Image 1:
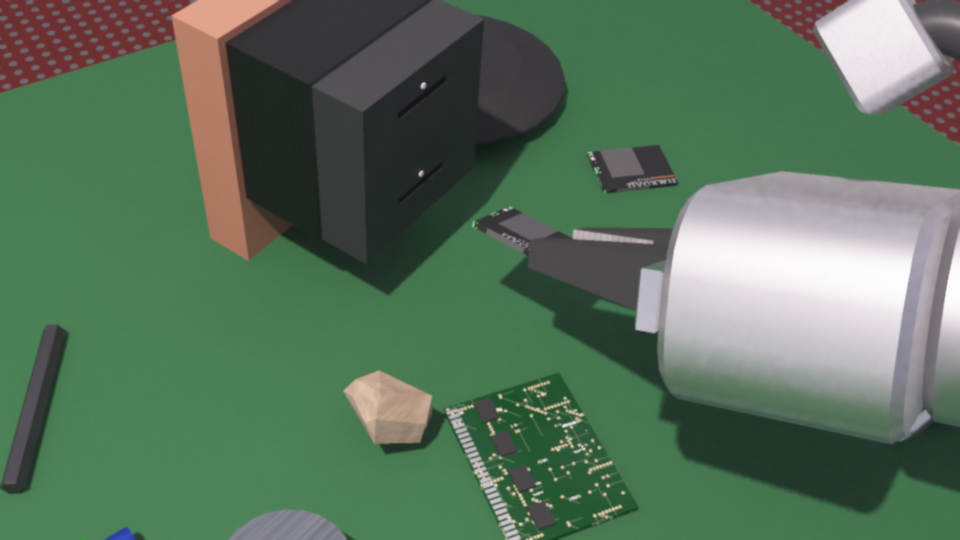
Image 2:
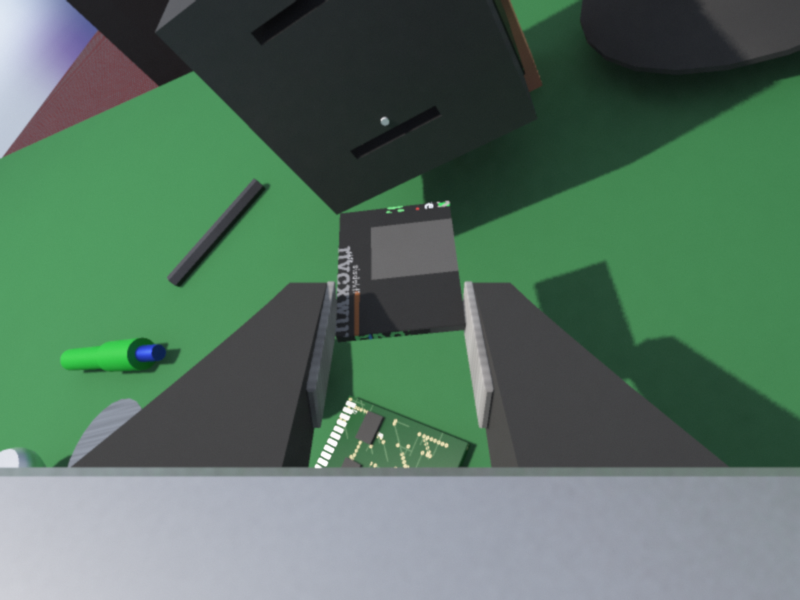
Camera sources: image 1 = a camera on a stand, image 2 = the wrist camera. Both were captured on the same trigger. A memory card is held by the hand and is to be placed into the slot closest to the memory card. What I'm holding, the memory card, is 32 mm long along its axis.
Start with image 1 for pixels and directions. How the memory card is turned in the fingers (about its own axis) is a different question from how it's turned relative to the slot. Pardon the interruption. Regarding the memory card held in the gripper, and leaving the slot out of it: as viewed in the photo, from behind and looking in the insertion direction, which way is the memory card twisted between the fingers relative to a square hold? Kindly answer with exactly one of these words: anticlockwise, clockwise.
anticlockwise
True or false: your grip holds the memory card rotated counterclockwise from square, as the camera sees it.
True
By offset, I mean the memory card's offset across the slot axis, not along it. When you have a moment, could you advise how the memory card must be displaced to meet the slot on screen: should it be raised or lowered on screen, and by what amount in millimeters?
Lowered, 1.3 mm
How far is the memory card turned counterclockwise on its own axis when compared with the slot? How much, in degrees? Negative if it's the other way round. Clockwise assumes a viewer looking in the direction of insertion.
-24
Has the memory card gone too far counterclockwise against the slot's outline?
No
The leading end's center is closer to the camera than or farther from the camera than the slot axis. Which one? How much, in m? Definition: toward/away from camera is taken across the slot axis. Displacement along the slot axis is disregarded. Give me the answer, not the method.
0.0014 m closer
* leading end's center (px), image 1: (491, 215)
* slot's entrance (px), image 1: (420, 183)
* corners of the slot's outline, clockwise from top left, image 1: (397, 199), (442, 160), (442, 168), (397, 207)
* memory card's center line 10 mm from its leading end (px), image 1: (516, 229)
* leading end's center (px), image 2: (394, 209)
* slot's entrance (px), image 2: (394, 133)
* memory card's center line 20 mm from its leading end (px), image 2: (398, 282)
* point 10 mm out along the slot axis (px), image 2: (395, 159)
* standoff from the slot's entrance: 0.0288 m
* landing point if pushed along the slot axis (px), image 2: (390, 128)
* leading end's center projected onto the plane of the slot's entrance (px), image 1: (420, 179)
